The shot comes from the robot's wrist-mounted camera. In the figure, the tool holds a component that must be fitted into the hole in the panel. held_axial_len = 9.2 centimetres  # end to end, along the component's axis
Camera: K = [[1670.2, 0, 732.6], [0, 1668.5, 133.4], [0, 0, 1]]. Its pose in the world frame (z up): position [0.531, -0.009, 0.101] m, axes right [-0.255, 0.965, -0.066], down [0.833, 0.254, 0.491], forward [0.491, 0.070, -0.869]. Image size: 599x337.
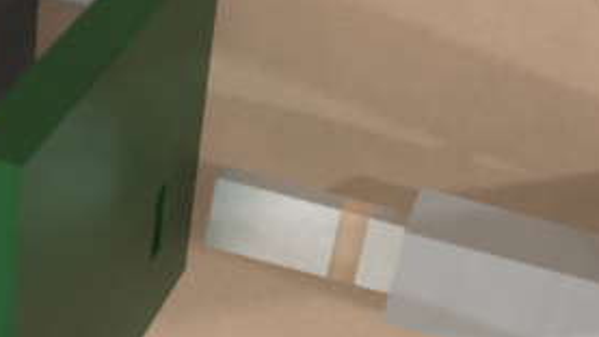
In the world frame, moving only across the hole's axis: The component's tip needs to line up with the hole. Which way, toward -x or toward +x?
+x

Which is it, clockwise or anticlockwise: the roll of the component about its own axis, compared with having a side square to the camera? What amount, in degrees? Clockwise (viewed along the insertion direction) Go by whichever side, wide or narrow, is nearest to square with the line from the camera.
Anticlockwise, 35°

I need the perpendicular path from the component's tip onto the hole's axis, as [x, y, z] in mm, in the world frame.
[4.0, 0.0, -1.2]

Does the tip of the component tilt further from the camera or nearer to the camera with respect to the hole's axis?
Nearer

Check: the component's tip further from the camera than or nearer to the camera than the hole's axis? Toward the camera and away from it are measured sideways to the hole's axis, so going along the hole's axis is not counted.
Nearer

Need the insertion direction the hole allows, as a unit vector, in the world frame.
[0.00, -1.00, 0.00]

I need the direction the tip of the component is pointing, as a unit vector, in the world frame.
[-0.04, -1.00, 0.04]
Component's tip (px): (214, 204)
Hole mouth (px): (159, 220)
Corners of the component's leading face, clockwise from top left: (224, 164), (211, 231), (203, 245), (216, 177)
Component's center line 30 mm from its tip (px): (551, 293)
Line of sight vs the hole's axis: 76°
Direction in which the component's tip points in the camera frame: [-0.96, -0.27, -0.12]
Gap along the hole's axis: 4.8 mm
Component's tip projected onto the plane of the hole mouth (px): (158, 190)
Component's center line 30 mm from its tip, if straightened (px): (552, 290)
